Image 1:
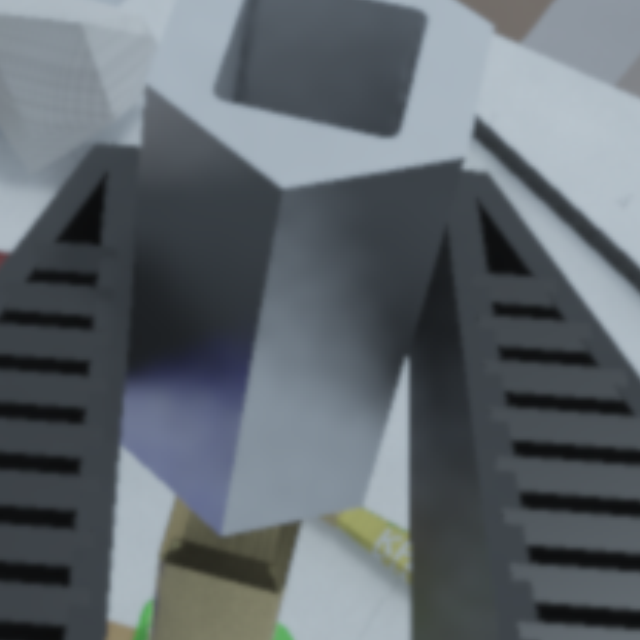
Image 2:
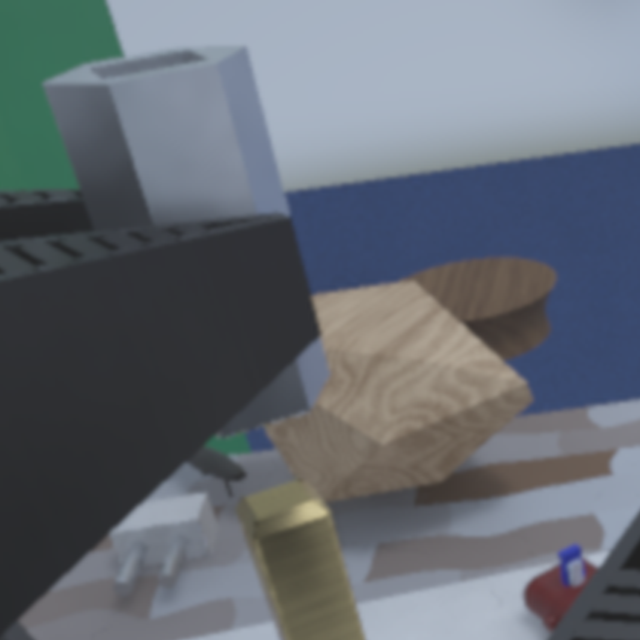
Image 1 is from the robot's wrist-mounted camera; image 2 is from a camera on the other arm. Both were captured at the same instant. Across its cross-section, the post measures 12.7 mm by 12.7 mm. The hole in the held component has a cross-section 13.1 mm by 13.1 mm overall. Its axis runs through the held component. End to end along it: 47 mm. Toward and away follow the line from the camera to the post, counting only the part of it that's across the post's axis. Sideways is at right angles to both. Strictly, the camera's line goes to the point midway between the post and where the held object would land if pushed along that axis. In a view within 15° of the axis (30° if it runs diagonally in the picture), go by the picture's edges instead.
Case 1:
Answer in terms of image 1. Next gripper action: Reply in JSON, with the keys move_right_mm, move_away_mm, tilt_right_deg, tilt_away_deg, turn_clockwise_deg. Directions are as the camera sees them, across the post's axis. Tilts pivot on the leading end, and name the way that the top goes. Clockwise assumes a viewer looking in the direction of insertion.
{"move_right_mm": 0.0, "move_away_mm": -0.2, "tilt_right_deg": 0, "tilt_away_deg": 0, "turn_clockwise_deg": 0}
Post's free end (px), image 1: (236,512)
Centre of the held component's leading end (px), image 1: (254,416)
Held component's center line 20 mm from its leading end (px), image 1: (279,284)
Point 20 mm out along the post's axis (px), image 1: (257,402)
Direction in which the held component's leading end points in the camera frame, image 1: [-0.03, 0.63, 0.78]
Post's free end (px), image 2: (278,498)
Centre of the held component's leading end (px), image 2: (249,399)
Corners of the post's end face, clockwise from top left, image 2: (238,496), (301,475), (319,501), (254,523)
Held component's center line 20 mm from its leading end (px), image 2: (210,270)
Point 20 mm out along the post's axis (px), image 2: (242,383)
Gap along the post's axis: 17 mm
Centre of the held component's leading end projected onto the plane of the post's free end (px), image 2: (279,498)
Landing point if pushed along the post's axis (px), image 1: (237,510)
